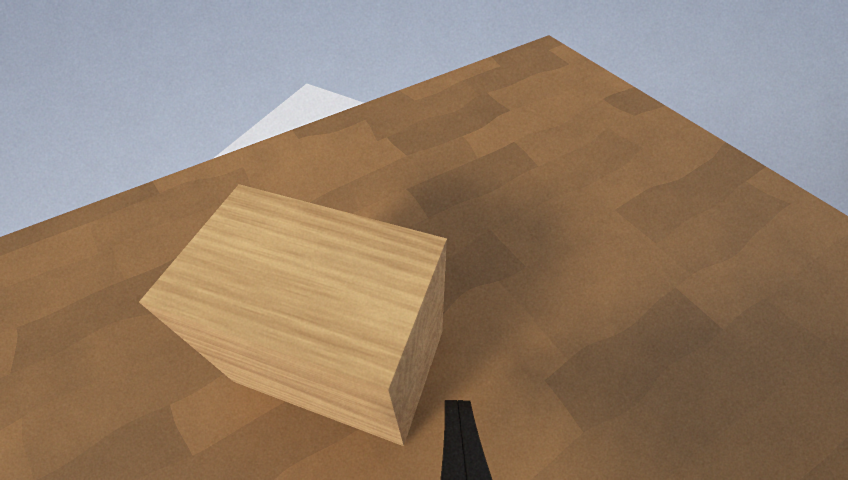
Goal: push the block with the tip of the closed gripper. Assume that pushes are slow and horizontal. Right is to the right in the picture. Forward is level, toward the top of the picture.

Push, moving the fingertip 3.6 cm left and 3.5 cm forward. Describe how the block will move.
It slides, and turns counterclockwise by about 15° (seen from above).

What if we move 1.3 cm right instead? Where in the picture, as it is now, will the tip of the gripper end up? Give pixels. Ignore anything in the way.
(489, 406)

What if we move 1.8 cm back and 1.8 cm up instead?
(462, 447)

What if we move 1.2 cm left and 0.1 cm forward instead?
(427, 403)

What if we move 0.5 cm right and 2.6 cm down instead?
(464, 422)
